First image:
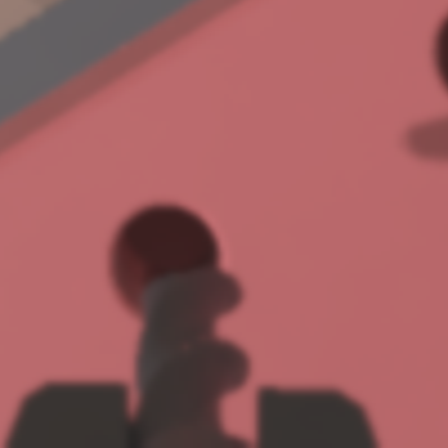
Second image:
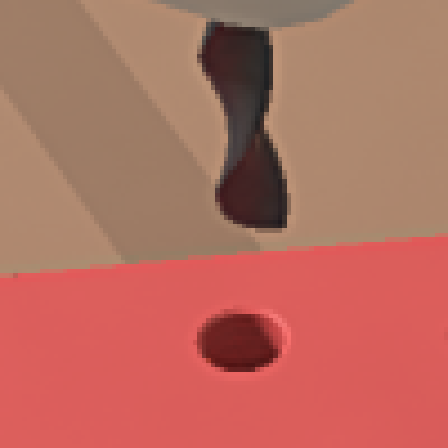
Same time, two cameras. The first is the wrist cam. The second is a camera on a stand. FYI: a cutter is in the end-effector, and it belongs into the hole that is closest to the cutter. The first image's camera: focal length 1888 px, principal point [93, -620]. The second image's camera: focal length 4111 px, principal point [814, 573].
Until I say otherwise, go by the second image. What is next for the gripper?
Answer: Shift the cutter 2 mm left. Then slide it straight in.
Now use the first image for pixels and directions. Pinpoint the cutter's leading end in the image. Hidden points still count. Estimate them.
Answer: [192, 296]
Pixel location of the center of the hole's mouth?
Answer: [167, 263]
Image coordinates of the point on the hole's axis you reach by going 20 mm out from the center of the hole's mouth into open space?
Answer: [163, 336]
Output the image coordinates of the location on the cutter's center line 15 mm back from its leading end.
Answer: [192, 360]
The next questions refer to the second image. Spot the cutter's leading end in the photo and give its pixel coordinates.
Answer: [253, 217]
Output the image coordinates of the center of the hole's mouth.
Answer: [243, 339]
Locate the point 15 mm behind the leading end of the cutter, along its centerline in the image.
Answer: [239, 93]
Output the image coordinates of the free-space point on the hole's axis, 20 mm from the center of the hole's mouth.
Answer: [224, 181]
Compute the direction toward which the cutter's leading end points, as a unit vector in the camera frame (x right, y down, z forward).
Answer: [-0.02, 0.67, 0.74]
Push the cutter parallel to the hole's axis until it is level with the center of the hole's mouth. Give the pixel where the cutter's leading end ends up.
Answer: [266, 336]
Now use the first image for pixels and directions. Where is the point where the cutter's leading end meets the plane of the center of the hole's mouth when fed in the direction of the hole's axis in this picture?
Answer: [193, 245]
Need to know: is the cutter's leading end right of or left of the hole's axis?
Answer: Right
